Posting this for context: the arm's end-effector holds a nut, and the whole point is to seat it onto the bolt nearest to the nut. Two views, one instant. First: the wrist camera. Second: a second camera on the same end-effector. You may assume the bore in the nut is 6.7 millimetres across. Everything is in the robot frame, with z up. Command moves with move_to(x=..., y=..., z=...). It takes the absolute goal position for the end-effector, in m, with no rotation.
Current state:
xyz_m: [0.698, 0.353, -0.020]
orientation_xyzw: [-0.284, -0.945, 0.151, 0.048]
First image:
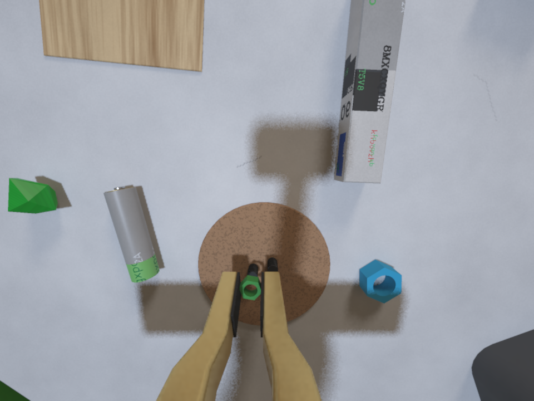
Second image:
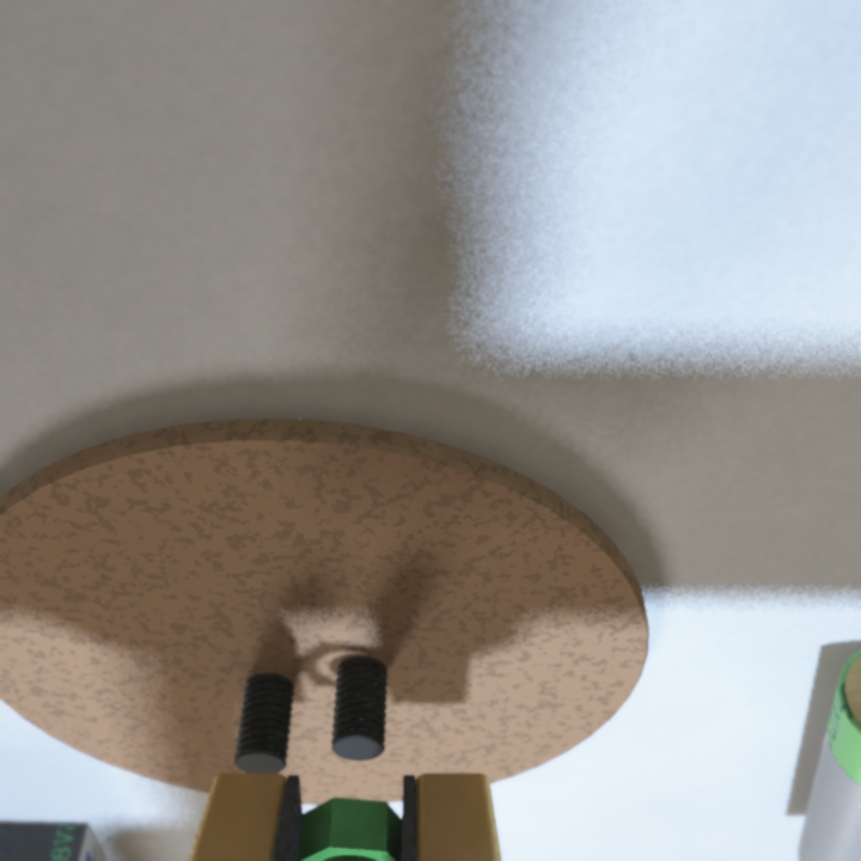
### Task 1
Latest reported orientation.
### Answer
[-0.284, -0.945, 0.151, 0.048]
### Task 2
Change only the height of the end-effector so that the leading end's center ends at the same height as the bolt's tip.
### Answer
move_to(x=0.698, y=0.353, z=-0.027)
